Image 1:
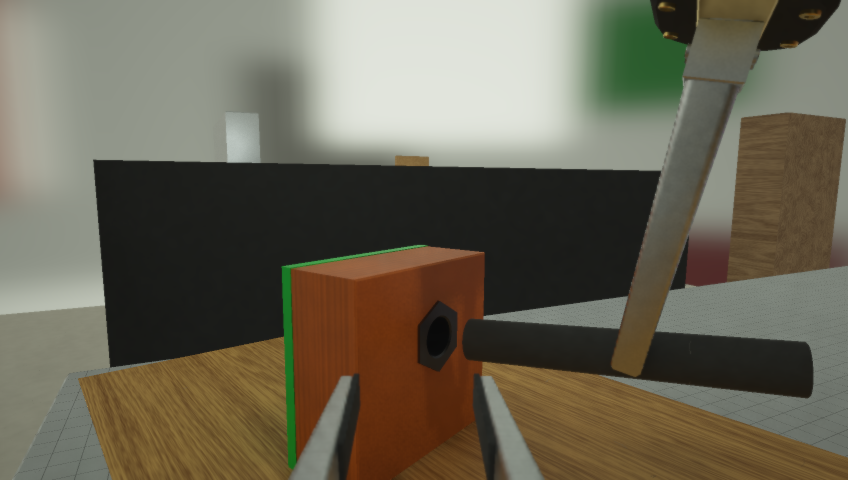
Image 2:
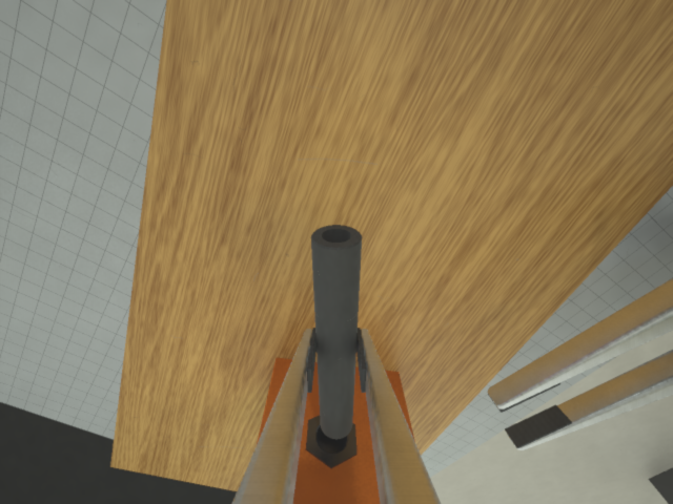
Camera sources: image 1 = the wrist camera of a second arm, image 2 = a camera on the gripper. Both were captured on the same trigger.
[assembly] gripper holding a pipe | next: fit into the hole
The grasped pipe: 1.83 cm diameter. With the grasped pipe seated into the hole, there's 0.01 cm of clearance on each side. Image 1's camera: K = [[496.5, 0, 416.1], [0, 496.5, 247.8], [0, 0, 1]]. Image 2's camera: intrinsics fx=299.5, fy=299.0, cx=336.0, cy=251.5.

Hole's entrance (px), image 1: (439,336)
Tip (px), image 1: (470,339)
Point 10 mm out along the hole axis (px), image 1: (457,341)
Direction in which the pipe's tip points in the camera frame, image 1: [-0.88, 0.00, 0.48]
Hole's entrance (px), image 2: (331,436)
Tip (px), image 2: (336,422)
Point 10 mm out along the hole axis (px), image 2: (334,425)
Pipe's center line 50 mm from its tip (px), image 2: (336,363)
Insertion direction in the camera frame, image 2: [-0.17, 0.88, 0.45]
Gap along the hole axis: 16.8 mm
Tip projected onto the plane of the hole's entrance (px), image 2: (331,439)
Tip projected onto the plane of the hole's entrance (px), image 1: (439,332)
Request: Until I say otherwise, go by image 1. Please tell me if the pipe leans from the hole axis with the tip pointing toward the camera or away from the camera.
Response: Toward
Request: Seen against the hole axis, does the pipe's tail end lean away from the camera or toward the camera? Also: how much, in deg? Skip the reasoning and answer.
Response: Away, 8 degrees
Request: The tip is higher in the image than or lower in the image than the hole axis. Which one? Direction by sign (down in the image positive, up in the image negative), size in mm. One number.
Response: -2.1
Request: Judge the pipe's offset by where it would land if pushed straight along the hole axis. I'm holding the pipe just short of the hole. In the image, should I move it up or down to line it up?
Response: down
